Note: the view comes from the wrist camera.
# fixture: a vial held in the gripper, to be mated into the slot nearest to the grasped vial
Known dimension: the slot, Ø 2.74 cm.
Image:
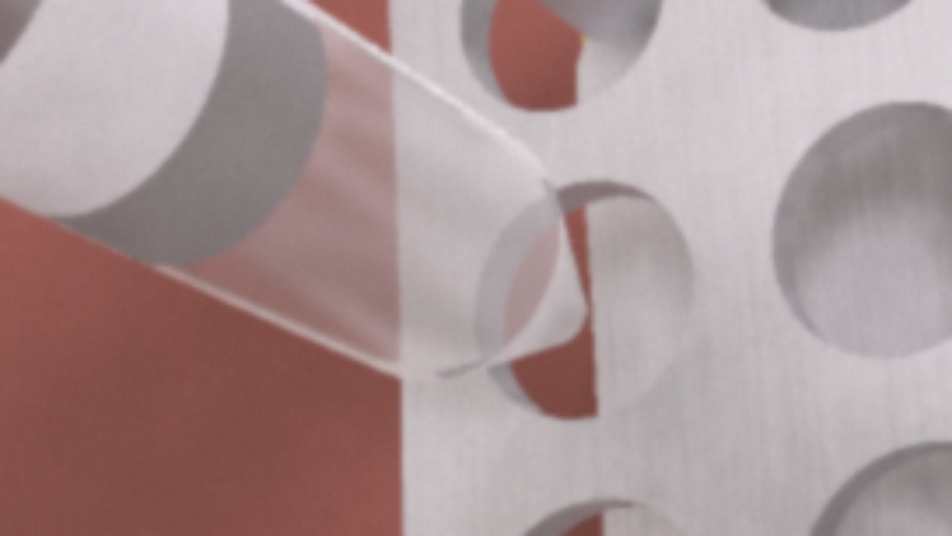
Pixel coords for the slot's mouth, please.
(581, 298)

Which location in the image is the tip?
(559, 315)

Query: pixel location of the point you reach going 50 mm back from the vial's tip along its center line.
(287, 166)

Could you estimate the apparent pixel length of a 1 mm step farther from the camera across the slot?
7.8

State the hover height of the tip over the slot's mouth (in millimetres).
4.3 mm

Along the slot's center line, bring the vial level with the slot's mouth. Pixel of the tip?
(576, 322)

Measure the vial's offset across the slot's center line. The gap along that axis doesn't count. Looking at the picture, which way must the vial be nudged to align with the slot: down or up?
Up

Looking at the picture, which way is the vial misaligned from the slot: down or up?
Down

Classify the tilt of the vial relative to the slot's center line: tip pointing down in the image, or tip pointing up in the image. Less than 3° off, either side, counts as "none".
none

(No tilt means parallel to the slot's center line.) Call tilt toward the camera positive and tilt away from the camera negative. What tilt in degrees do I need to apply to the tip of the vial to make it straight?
-4°

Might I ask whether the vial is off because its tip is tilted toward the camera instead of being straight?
Yes

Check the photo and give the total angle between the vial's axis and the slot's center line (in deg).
5°
